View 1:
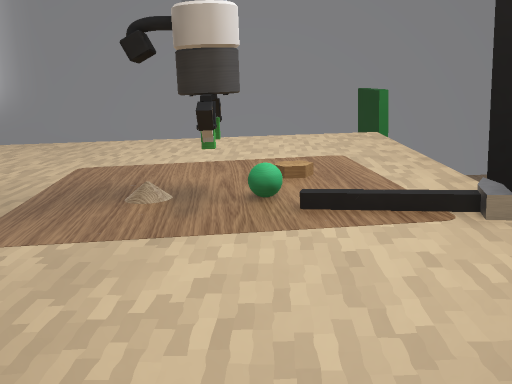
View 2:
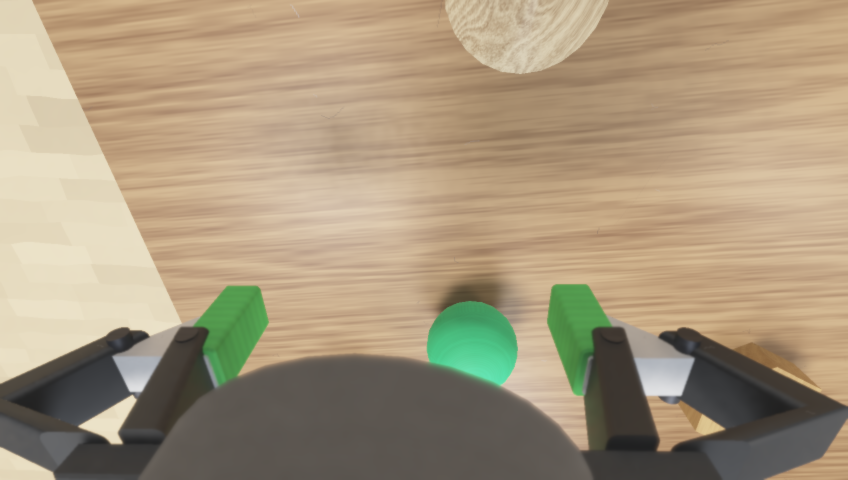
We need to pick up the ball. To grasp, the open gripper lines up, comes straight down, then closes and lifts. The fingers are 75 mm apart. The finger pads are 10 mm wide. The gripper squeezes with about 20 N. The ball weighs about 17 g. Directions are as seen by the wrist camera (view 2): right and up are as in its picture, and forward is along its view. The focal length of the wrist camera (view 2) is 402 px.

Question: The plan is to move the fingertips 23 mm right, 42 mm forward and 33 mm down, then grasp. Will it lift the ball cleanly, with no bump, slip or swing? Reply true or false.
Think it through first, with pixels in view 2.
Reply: Open fingertips: (372, 375) and (577, 376)
Their height above the table: 40 mm
Way in: clear.
Between the pads: nothing. They close 2 mm short of it.
Answer: false

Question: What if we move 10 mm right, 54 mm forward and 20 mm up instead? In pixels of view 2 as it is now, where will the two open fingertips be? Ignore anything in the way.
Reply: (344, 233) and (532, 231)

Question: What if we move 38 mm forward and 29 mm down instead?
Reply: (306, 369) and (515, 370)
